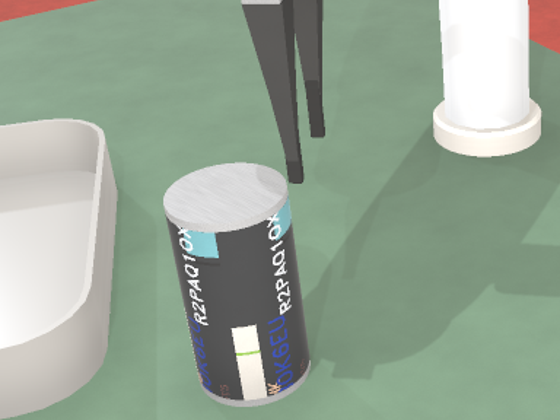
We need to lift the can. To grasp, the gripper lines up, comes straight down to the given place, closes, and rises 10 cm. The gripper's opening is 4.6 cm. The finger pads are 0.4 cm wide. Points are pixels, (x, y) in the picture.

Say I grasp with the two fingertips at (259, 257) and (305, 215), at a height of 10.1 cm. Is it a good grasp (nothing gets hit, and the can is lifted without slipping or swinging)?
No
